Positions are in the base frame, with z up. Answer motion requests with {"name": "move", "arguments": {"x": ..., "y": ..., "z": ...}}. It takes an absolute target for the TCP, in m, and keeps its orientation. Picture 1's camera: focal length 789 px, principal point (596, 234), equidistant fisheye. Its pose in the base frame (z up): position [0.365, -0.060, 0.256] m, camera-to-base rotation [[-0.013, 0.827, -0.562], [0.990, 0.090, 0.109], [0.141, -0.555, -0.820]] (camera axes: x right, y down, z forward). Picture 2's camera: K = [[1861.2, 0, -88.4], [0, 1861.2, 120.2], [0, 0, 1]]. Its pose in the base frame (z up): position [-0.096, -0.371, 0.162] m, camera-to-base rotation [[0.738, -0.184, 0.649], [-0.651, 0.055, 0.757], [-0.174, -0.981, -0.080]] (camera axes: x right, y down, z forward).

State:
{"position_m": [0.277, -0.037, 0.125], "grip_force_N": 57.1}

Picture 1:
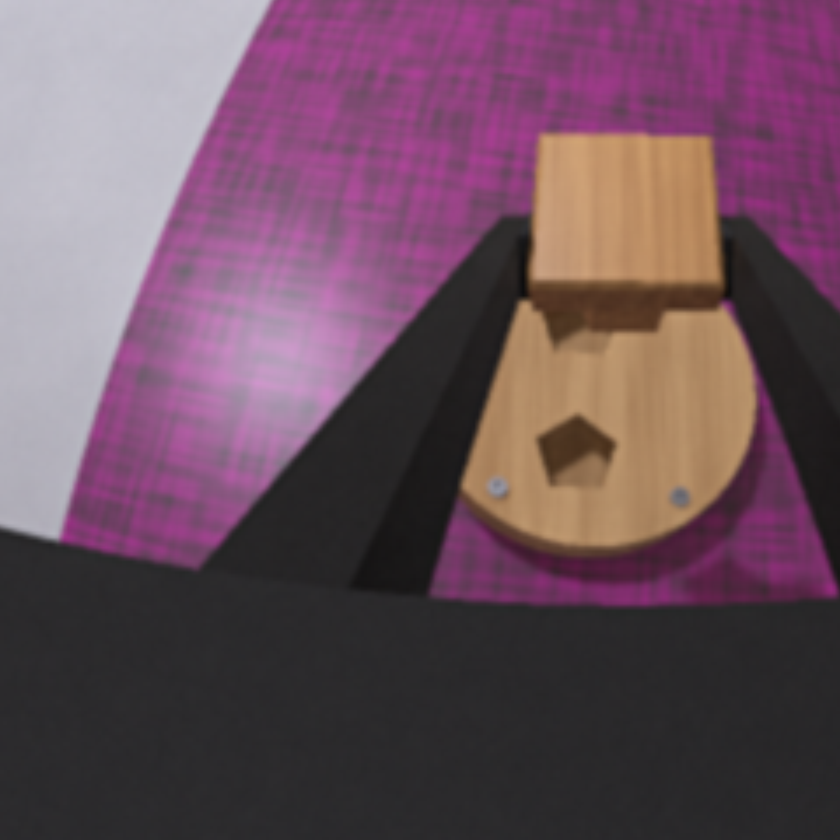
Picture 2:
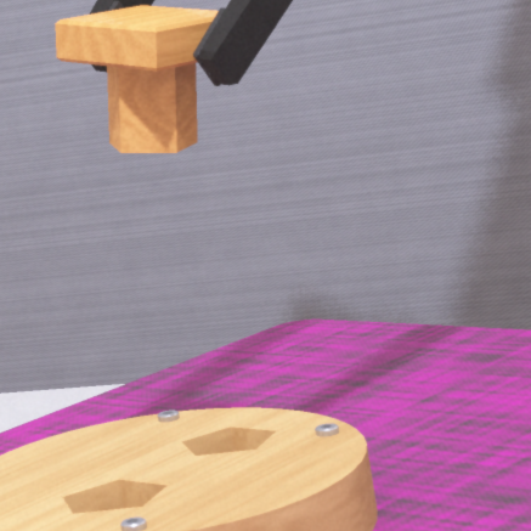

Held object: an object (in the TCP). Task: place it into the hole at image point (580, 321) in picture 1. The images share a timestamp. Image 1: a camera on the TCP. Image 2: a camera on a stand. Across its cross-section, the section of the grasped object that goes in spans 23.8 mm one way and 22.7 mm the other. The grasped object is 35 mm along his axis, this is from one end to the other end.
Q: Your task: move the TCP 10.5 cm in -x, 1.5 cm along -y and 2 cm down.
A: {"name": "move", "arguments": {"x": 0.172, "y": -0.052, "z": 0.105}}

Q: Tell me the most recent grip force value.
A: 57.1 N
